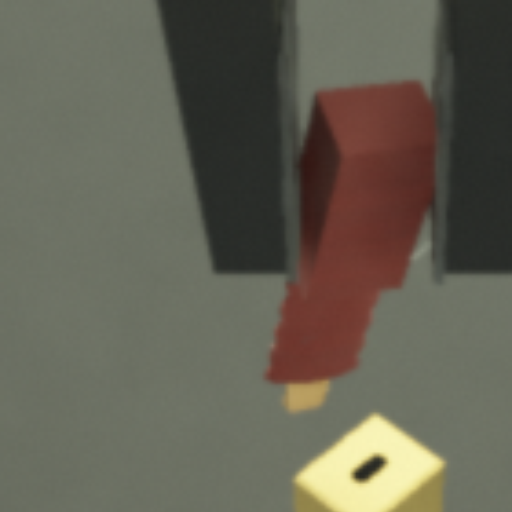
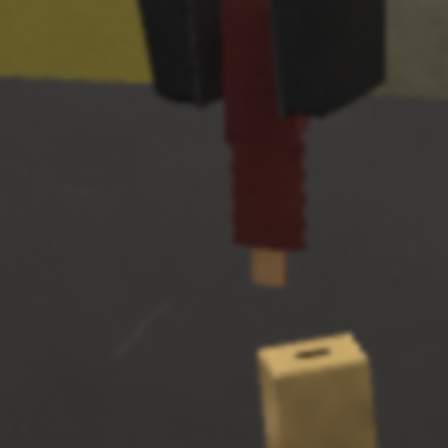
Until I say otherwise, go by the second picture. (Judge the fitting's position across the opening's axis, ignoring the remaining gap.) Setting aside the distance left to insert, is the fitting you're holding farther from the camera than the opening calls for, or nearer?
Farther

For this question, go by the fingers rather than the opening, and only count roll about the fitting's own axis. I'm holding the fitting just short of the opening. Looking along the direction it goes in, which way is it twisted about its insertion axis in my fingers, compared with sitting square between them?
Counterclockwise

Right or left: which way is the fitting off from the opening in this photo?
It's off to the left.

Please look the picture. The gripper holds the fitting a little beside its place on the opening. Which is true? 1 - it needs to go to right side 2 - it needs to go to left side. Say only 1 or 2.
1

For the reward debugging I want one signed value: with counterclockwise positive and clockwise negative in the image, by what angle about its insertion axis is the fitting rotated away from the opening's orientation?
-26.9°

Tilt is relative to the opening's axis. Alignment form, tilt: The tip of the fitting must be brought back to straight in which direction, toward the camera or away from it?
The tip must be brought back 12.6° toward the camera.

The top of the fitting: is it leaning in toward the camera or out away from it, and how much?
In toward the camera, 12.6 degrees

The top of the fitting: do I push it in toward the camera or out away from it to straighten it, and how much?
Out away from the camera, 12.6 degrees

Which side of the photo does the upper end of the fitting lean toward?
The right.
